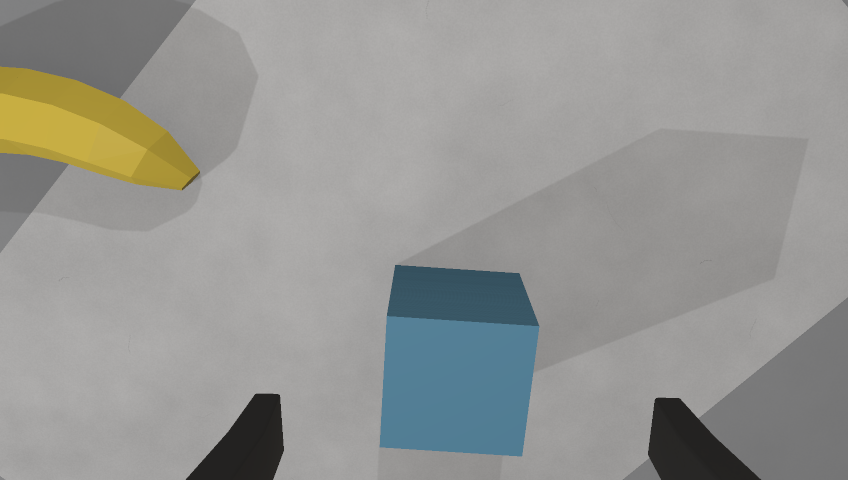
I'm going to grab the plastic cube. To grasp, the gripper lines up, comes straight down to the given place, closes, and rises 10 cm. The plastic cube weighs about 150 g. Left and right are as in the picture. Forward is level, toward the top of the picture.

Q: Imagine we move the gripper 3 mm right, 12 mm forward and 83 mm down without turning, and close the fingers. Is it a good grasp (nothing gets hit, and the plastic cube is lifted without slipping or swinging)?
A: No.

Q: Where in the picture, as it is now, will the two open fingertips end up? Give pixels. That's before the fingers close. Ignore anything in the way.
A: [336, 273] and [592, 275]
